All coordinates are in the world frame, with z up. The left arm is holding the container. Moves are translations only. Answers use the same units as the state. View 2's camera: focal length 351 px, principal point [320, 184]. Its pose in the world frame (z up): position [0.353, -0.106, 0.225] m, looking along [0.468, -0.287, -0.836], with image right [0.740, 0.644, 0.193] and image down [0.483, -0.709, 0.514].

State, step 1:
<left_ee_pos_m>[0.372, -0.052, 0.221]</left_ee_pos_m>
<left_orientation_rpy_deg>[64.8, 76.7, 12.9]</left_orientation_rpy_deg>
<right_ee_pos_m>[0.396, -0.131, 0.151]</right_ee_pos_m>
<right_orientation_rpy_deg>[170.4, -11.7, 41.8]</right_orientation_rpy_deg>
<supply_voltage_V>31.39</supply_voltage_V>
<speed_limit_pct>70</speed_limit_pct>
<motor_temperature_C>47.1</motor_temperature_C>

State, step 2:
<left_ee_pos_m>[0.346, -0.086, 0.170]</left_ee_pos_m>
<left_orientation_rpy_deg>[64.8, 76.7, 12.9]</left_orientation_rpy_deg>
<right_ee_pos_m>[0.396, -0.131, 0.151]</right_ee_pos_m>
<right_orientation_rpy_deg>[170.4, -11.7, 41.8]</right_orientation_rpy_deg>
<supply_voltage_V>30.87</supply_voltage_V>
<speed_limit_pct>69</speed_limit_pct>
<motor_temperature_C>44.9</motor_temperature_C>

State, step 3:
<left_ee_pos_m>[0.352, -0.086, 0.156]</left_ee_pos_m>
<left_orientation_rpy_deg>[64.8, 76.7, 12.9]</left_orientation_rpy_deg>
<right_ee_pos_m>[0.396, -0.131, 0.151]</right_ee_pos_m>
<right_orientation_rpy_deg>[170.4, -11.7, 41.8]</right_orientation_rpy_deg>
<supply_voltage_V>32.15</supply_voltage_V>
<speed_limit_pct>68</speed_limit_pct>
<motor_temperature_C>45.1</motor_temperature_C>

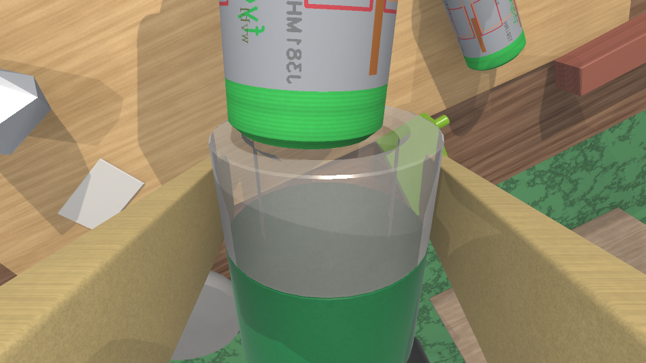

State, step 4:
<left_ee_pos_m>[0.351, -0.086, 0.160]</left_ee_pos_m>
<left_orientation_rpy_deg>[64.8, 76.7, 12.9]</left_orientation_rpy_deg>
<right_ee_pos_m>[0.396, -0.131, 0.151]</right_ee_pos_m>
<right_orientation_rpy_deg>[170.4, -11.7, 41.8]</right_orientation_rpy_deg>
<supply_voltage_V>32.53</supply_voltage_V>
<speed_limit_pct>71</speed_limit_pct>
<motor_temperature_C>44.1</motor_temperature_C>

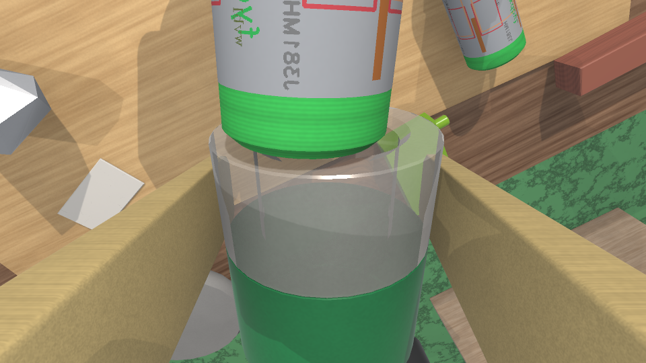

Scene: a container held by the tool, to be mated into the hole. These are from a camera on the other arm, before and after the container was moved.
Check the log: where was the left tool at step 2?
[0.346, -0.086, 0.170]

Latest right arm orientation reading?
[170.4, -11.7, 41.8]
